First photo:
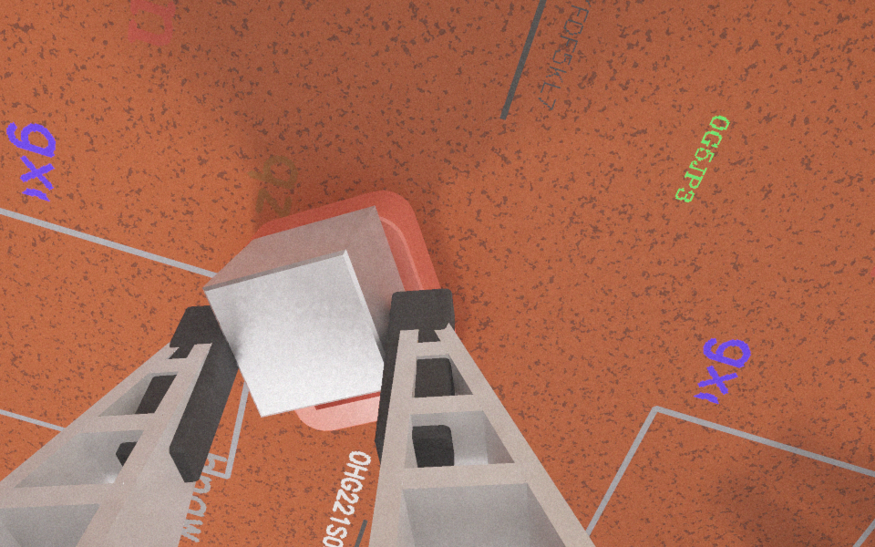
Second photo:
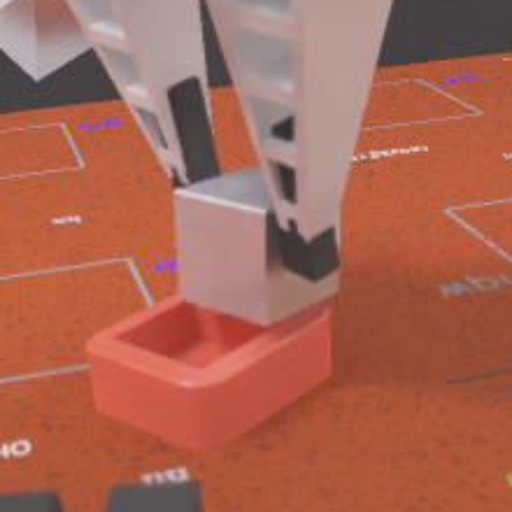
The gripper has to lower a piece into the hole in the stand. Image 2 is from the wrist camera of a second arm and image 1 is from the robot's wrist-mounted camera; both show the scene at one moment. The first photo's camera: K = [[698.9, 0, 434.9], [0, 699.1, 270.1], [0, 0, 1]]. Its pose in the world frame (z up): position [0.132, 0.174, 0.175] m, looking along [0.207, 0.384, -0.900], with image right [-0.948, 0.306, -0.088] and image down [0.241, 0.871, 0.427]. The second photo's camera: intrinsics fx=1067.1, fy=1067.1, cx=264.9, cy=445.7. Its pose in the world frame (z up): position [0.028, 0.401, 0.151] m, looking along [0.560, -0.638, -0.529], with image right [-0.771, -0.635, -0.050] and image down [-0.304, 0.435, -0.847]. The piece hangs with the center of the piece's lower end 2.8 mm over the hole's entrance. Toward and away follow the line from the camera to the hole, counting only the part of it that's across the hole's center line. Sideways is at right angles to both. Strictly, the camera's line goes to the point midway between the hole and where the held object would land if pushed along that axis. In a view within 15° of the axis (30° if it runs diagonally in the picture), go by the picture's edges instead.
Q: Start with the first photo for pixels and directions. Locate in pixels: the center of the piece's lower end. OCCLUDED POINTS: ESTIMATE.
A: (336, 281)

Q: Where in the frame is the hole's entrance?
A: (350, 348)

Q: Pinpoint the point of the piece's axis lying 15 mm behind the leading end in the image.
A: (317, 311)

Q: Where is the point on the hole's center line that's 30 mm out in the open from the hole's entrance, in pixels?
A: (317, 434)

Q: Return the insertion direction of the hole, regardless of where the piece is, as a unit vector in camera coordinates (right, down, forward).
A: [0.09, -0.43, 0.90]

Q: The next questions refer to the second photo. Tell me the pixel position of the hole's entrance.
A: (197, 330)

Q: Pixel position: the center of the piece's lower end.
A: (258, 297)

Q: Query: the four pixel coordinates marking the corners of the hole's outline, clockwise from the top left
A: (111, 338), (193, 296), (281, 323), (200, 369)

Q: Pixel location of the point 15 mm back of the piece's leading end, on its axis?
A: (258, 236)

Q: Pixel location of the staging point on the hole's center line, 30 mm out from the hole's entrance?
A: (185, 204)

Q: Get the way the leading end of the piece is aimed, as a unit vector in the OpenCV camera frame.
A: [0.01, 0.87, 0.48]

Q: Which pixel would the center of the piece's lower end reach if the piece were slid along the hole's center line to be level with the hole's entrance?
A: (259, 308)

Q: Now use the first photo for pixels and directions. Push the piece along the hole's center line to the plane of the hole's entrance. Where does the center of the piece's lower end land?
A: (339, 275)

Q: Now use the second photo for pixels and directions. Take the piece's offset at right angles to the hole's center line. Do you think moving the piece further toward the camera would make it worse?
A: No

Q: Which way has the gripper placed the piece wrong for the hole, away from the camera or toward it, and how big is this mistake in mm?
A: Away from the camera, 10 mm.

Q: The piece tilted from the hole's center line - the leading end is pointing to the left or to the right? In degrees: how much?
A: 3° left

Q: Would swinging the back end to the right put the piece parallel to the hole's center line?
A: No

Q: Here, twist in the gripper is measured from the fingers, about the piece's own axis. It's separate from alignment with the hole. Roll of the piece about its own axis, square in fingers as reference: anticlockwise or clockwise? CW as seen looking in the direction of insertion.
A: Anticlockwise

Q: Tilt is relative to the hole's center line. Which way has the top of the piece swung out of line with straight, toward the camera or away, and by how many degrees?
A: Away from the camera, 3°

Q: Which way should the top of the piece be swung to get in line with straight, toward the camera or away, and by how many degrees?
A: Toward the camera, 3°
